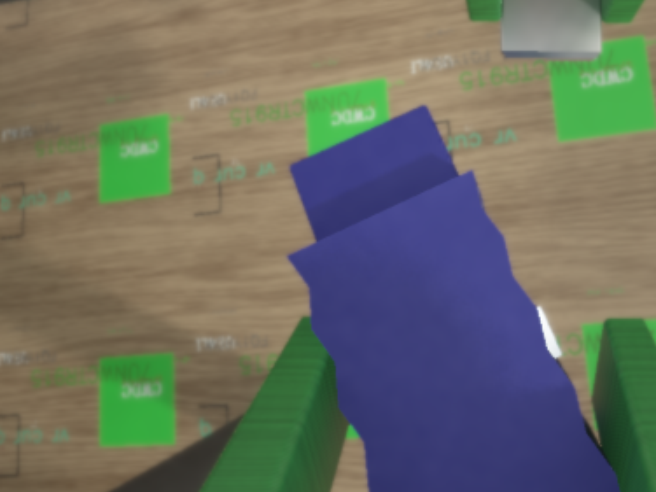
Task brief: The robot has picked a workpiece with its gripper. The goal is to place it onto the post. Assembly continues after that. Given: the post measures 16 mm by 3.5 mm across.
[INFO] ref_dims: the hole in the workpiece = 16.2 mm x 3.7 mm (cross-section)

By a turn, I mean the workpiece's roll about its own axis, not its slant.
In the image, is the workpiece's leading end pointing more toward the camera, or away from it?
Away
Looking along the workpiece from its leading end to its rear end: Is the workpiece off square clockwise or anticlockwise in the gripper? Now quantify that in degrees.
Clockwise, 3.1°
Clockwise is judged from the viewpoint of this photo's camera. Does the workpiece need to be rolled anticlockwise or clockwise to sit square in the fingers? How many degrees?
Clockwise, 3.1°
